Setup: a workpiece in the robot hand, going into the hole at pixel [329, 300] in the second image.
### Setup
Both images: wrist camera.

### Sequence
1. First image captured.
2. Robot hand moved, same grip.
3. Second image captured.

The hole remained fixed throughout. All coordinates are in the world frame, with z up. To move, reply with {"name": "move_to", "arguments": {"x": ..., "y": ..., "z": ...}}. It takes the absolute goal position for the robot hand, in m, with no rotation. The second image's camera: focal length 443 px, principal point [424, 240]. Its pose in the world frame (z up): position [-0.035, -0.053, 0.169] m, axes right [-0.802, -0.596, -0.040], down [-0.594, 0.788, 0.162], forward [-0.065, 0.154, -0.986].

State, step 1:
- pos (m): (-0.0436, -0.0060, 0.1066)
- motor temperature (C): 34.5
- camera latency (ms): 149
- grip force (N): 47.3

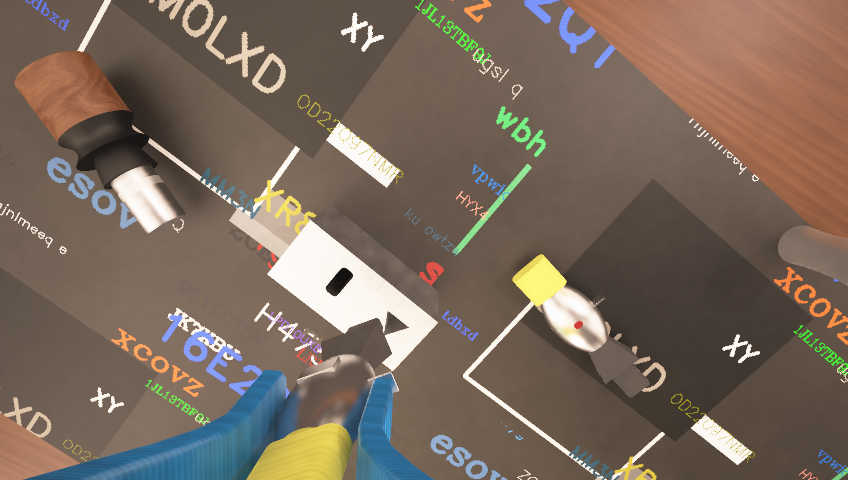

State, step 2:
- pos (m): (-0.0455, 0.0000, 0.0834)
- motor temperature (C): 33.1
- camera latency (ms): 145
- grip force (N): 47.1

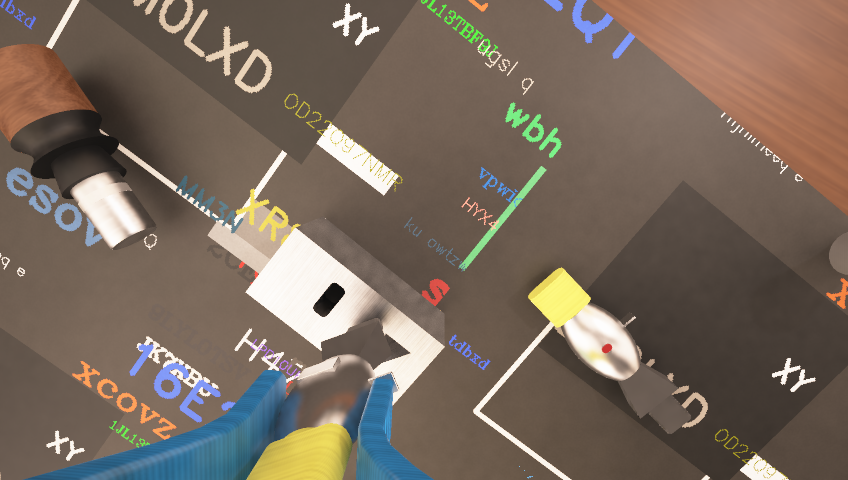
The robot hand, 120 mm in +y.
{"name": "move_to", "arguments": {"x": -0.0455, "y": 0.1200, "z": 0.0834}}

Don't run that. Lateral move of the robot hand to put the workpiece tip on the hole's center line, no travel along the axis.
{"name": "move_to", "arguments": {"x": -0.0311, "y": 0.0001, "z": 0.0834}}

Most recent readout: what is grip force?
47.1 N

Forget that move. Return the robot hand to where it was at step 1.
{"name": "move_to", "arguments": {"x": -0.0436, "y": -0.0060, "z": 0.1066}}
